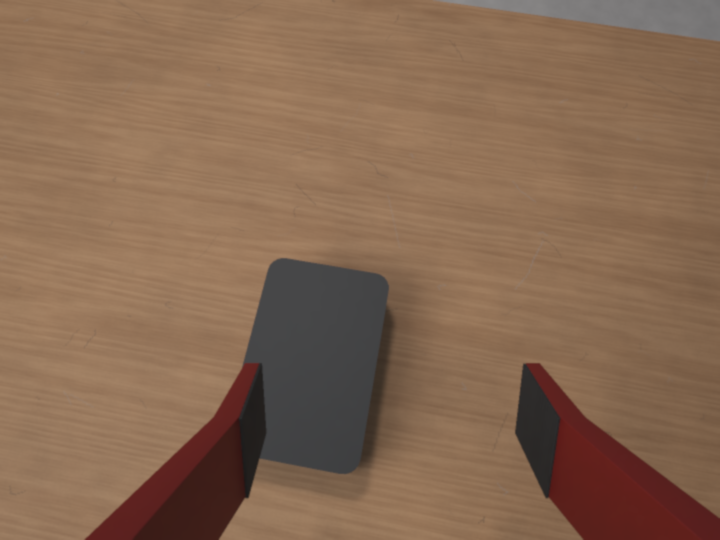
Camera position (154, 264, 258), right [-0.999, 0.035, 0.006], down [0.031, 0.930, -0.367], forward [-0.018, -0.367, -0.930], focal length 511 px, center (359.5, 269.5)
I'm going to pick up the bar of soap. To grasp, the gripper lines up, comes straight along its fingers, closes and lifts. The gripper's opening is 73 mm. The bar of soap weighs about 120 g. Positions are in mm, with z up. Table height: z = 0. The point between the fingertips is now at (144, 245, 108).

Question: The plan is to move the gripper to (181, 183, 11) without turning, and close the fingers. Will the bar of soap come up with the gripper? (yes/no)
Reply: no

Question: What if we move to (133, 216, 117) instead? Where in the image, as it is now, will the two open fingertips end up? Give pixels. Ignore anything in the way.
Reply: (298, 292) and (548, 293)

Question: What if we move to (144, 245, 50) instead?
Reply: (289, 418) and (475, 418)
